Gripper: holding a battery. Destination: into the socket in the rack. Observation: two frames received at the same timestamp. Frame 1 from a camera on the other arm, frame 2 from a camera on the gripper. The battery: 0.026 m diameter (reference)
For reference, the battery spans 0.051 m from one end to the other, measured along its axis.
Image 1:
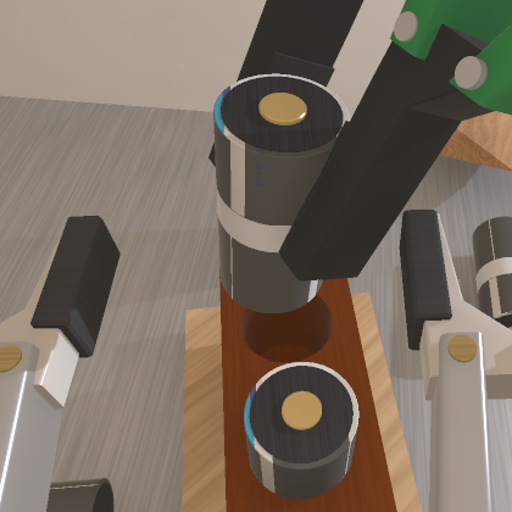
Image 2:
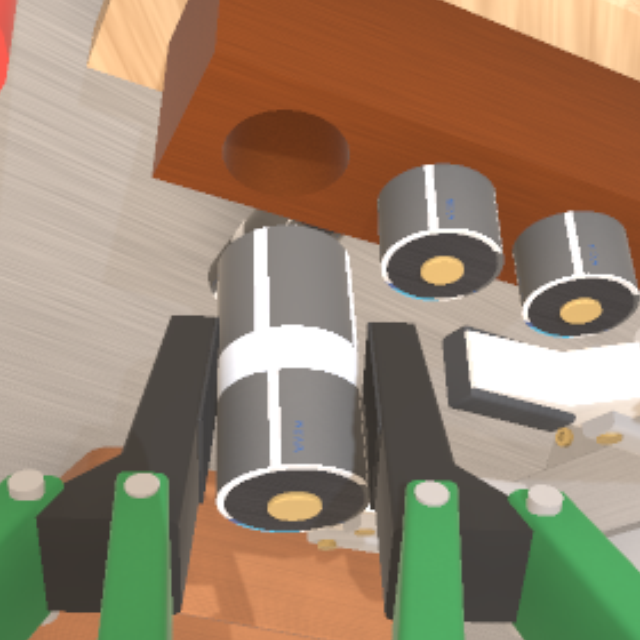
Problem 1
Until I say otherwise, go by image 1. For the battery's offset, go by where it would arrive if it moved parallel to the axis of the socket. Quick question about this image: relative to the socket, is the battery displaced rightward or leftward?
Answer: It's displaced leftward.

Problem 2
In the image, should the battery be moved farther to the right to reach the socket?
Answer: Yes

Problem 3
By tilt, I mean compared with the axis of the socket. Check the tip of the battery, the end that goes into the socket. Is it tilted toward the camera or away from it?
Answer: Away from it

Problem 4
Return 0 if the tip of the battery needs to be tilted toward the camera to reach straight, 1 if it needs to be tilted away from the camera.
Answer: 0

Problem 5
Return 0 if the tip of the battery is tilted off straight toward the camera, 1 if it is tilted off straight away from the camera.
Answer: 1

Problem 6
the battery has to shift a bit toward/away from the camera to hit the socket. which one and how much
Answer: away, 2 mm

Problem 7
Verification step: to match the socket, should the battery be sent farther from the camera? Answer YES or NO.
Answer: YES

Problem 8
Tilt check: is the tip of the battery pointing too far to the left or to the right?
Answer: left
